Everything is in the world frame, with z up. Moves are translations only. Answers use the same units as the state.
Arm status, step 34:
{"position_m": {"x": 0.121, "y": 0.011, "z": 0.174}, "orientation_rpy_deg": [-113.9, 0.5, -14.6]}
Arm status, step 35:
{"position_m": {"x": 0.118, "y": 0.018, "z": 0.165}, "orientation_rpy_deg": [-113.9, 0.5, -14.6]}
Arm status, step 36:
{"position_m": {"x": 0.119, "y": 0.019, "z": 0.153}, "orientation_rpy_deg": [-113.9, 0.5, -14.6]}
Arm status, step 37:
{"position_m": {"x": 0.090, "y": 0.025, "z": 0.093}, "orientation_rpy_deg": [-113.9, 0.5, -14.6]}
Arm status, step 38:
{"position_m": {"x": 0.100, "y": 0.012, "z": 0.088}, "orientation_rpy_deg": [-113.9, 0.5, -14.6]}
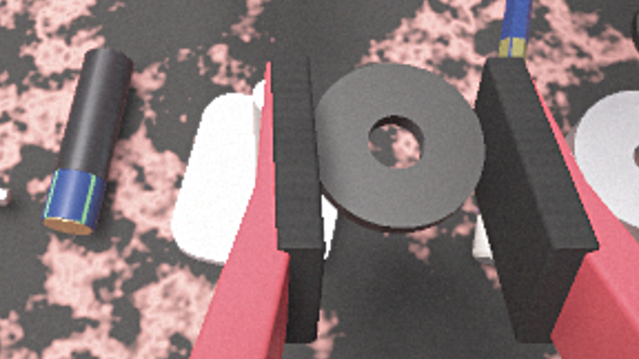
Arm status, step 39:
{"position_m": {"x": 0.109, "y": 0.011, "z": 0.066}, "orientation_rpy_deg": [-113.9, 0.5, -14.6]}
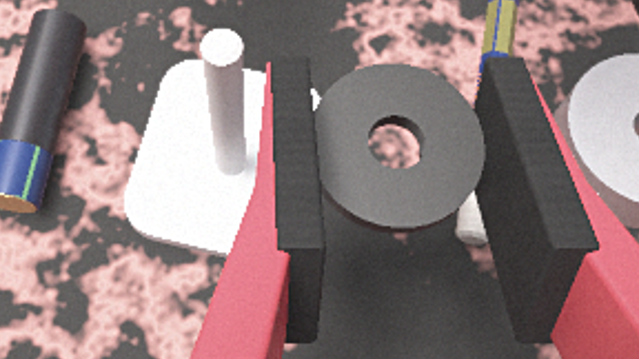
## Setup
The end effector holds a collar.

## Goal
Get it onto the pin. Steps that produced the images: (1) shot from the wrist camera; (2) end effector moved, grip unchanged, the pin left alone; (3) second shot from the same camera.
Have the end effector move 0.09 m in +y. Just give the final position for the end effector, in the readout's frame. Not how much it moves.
{"x": 0.109, "y": 0.101, "z": 0.066}

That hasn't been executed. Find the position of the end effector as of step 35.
{"x": 0.118, "y": 0.018, "z": 0.165}

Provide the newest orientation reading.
[-113.9, 0.5, -14.6]
